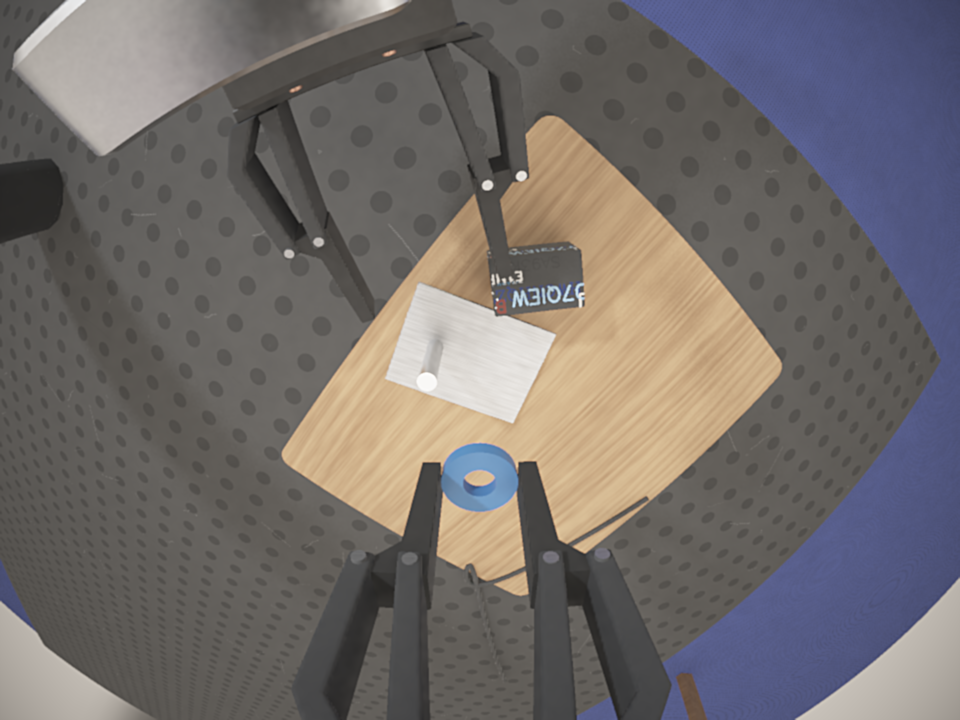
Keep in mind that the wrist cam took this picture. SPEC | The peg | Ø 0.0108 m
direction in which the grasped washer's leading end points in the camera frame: [-0.01, -0.38, 0.92]
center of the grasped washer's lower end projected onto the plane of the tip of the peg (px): (478, 388)
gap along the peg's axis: 76 mm
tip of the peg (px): (426, 382)
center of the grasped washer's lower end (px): (479, 473)
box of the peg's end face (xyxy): [417, 373, 436, 390]
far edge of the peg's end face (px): (426, 390)
